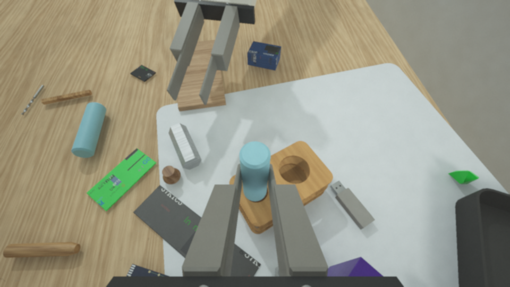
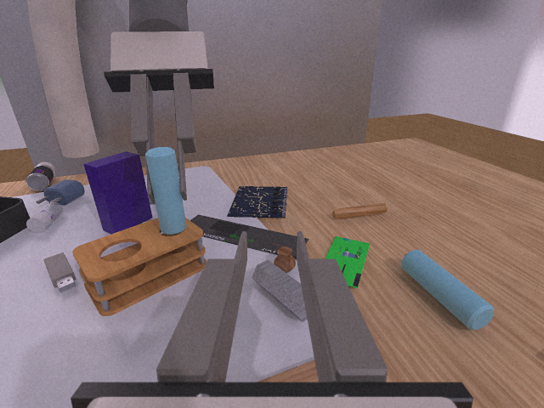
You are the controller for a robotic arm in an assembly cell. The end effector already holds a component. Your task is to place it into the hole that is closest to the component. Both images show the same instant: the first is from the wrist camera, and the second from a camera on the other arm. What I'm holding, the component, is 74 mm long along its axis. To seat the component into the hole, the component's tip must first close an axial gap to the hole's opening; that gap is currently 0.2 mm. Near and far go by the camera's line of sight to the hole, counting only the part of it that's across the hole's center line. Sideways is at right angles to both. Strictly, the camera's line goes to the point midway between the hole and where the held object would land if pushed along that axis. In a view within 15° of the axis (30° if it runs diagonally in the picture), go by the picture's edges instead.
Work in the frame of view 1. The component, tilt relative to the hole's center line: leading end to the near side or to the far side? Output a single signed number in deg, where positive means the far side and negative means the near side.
0.0
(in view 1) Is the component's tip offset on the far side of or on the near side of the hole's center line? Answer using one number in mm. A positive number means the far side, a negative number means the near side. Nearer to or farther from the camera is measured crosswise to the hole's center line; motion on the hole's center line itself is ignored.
0
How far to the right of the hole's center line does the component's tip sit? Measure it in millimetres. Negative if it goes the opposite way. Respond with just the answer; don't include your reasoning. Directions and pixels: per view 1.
-1
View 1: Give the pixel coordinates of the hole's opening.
(256, 191)
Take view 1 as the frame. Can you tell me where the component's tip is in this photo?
(254, 190)
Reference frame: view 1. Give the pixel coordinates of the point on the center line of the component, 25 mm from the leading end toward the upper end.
(254, 180)
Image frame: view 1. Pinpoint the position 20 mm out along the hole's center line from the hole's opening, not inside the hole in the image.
(256, 183)
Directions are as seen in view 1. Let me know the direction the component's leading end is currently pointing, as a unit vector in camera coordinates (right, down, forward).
[0.00, 0.53, 0.85]
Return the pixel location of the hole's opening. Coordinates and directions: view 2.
(172, 229)
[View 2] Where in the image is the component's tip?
(174, 229)
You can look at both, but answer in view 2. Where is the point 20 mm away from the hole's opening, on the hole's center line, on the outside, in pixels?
(169, 209)
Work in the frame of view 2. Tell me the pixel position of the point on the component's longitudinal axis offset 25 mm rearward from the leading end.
(169, 204)
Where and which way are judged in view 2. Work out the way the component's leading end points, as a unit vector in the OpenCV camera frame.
[0.01, 0.89, 0.45]
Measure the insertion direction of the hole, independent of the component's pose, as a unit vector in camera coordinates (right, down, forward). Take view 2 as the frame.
[0.01, 0.89, 0.45]
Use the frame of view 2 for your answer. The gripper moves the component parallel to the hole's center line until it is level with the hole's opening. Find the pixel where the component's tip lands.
(174, 229)
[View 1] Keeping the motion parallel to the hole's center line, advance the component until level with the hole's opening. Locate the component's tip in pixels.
(254, 190)
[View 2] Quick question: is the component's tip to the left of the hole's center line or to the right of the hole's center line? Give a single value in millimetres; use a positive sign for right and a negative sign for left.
1
